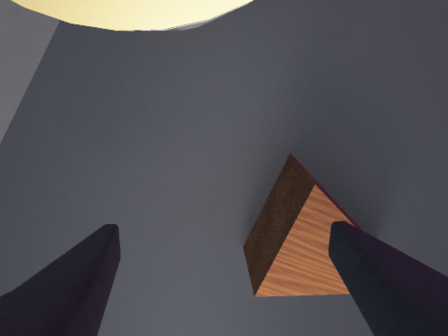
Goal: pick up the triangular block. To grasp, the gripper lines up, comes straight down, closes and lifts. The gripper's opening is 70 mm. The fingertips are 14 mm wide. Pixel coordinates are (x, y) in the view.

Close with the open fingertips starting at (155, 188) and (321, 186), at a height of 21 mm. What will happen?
A finger hits the triangular block on the way in.
